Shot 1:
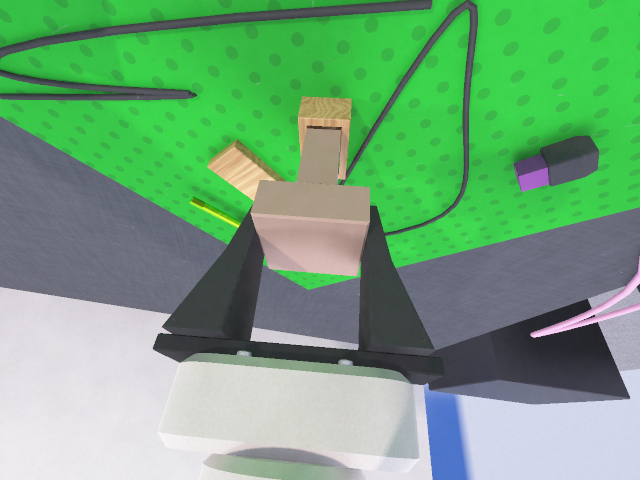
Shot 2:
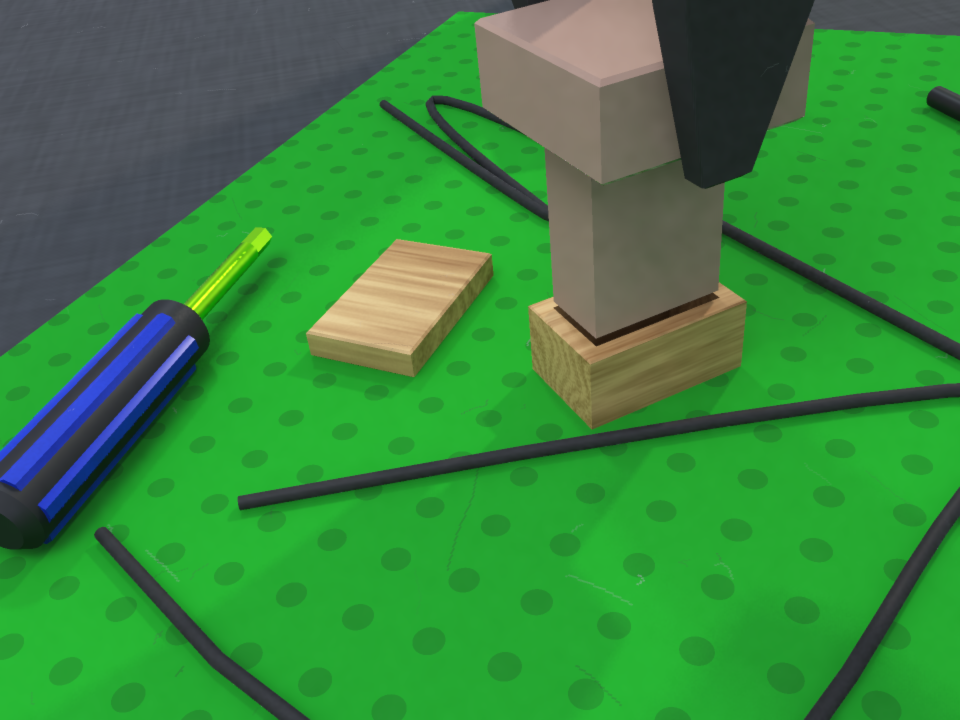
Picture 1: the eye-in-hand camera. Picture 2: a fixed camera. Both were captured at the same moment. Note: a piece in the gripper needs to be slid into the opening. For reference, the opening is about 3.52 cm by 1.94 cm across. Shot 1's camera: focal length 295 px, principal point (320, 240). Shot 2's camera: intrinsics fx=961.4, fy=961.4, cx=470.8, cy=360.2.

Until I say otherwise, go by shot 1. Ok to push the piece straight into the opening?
Yes. It's lined up and straight, so guide it straight in.

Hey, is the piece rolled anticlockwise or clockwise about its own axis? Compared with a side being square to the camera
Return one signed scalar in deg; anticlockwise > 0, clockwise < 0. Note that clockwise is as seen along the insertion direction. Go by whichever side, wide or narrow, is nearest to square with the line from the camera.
6
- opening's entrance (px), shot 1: (323, 152)
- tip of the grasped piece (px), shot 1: (323, 154)
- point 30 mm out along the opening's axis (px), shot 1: (319, 189)
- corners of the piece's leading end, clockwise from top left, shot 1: (306, 128), (341, 130), (338, 176), (308, 174)
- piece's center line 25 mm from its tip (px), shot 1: (319, 185)
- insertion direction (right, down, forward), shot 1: [0.08, -0.84, 0.54]
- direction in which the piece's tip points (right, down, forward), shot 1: [0.10, -0.84, 0.54]
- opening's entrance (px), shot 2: (635, 302)
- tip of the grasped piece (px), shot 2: (635, 296)
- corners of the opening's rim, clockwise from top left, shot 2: (552, 307), (671, 263), (719, 297), (596, 346)
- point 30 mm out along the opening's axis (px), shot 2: (636, 191)
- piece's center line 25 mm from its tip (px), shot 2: (635, 203)
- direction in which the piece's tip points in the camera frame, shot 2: [0.10, 0.80, 0.59]
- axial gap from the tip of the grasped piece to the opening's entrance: 2 mm
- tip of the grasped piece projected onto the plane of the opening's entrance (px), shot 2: (635, 302)
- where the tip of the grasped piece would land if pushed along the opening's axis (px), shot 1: (323, 152)
